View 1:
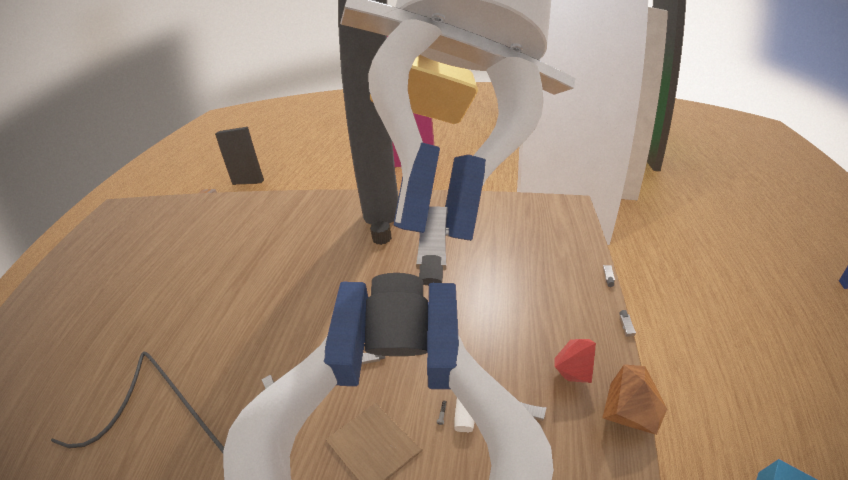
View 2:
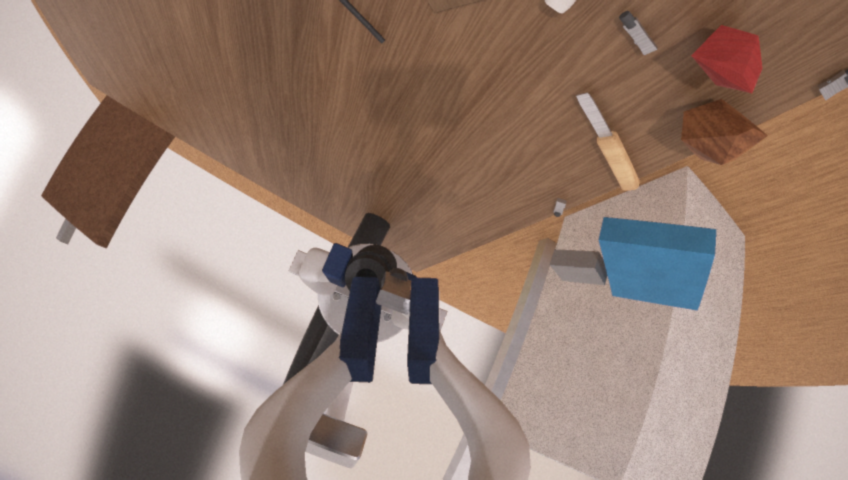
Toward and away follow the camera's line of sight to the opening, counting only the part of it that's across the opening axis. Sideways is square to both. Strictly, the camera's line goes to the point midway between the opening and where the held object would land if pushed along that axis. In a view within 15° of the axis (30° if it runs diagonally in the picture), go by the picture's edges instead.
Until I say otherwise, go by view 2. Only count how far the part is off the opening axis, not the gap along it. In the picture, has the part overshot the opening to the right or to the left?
It has overshot to the right.

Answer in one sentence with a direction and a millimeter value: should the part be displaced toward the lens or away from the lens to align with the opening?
It should be displaced 7.1 mm away from the lens.

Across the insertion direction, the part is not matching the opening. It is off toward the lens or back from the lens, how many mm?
Toward the lens, 7.1 mm.

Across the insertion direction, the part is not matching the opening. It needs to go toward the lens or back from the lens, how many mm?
Back from the lens, 7.1 mm.

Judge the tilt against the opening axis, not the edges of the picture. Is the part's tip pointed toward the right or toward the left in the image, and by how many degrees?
Toward the left, 3°

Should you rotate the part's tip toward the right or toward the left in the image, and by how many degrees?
Toward the right, 3°
